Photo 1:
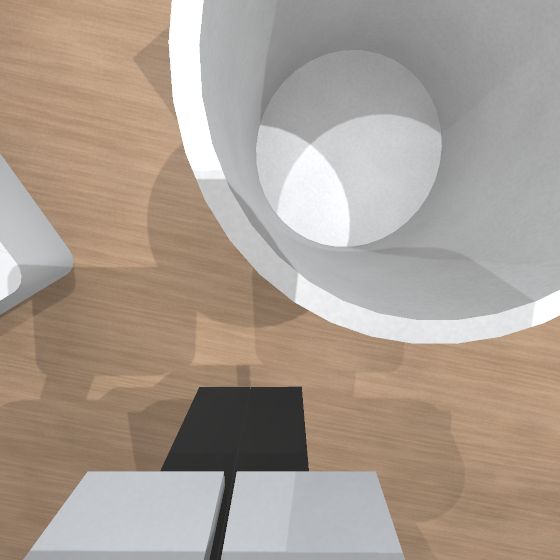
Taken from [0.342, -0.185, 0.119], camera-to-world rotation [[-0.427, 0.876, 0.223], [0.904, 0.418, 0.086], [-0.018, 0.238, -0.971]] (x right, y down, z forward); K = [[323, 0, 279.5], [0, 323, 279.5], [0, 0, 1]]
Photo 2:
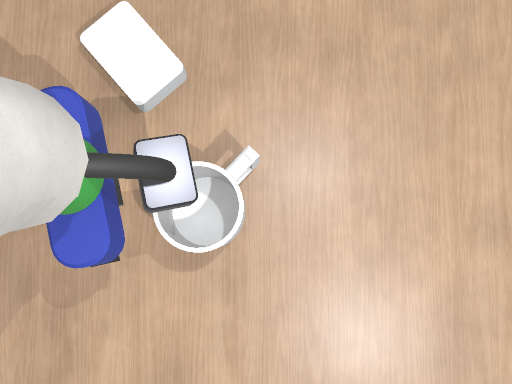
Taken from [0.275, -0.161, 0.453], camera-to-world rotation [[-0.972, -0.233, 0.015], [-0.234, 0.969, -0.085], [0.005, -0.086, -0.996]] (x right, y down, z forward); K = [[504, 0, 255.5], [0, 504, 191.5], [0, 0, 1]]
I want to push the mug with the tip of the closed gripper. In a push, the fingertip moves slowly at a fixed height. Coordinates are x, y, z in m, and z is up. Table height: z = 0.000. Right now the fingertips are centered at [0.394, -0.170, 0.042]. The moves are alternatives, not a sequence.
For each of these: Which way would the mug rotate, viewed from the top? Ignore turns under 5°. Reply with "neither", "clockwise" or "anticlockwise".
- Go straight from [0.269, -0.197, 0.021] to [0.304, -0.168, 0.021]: clockwise
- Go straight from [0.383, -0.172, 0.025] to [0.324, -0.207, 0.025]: clockwise
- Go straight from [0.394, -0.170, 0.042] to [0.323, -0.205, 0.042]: clockwise
